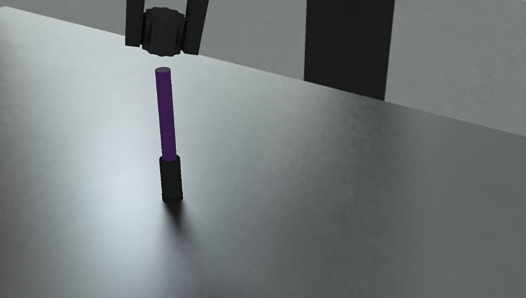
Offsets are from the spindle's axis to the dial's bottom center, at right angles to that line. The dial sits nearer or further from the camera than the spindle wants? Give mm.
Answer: Further, 9 mm.

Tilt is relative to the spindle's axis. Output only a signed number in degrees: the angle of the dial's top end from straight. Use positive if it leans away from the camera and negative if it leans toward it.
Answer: -10

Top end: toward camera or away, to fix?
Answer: away

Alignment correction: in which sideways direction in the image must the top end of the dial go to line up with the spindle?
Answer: Left
